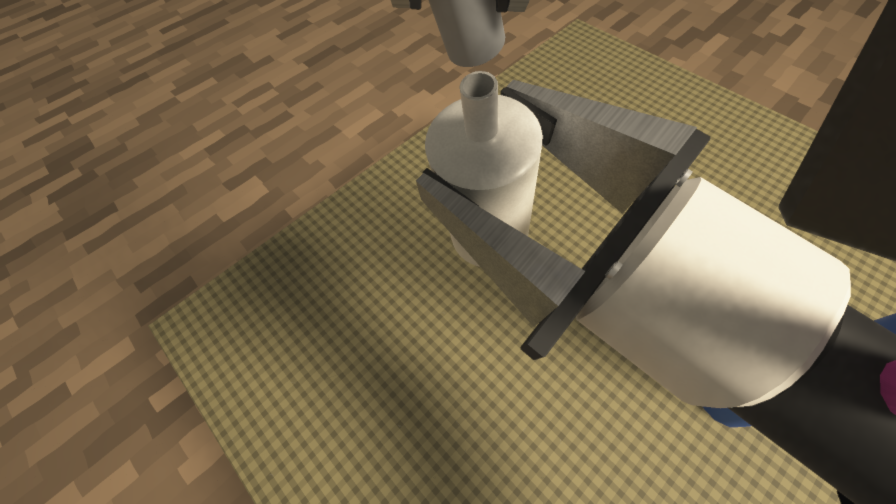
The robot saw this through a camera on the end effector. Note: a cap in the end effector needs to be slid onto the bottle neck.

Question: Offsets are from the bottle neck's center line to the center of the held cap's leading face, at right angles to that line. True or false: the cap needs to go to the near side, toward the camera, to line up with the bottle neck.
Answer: True
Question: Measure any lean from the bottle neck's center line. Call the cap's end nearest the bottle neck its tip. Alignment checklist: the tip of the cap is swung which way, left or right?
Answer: right
